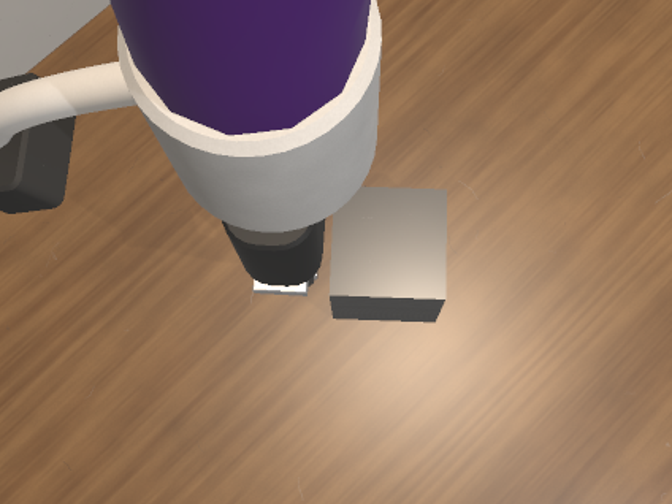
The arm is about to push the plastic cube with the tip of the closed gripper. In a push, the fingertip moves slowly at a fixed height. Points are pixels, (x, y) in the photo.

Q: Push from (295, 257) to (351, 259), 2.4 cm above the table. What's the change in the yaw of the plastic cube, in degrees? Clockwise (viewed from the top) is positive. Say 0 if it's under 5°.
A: 0
